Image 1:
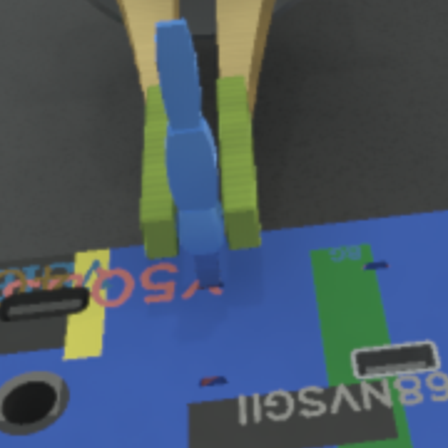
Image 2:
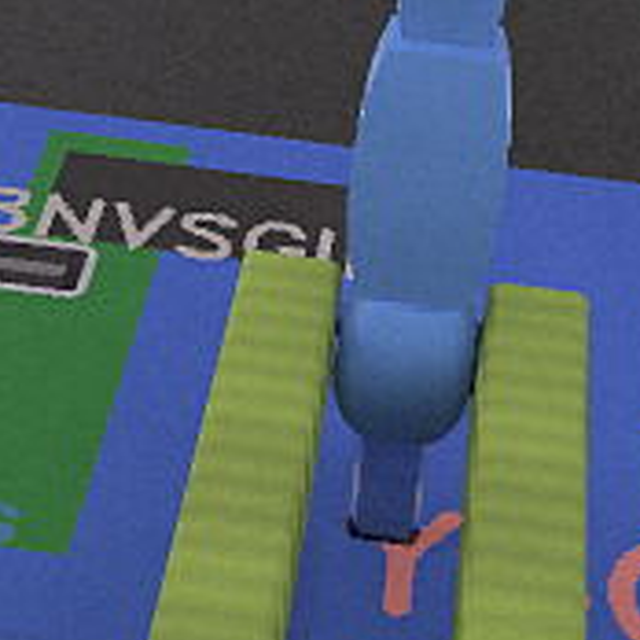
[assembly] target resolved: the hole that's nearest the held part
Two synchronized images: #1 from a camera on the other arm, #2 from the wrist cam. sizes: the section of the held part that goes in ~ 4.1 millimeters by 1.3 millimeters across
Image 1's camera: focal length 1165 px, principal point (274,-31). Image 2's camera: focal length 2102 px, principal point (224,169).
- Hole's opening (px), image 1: (210,284)
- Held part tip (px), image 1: (210,284)
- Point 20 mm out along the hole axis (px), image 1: (196,195)
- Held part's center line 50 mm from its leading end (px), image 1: (173,44)
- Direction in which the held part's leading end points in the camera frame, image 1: [0.09, 0.88, 0.47]
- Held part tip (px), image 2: (382,530)
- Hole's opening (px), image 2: (382,532)
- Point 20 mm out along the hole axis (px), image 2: (416,264)
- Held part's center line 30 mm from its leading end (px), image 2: (436,108)
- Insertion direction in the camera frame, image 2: [-0.05, 0.83, 0.55]
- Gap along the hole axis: 0.2 mm
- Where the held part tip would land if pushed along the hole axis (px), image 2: (382,532)
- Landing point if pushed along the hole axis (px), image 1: (210,284)
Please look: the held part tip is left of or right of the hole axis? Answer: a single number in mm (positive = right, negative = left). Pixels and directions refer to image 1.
0.0
